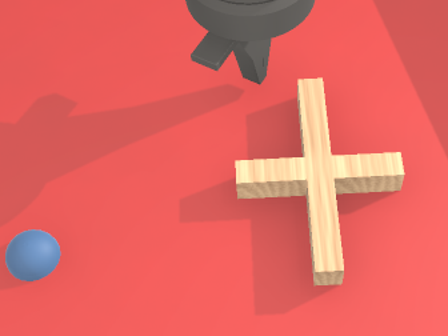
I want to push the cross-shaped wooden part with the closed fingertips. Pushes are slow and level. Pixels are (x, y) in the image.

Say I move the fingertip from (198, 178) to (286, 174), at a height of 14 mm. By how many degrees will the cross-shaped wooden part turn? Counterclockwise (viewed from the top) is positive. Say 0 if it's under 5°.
0
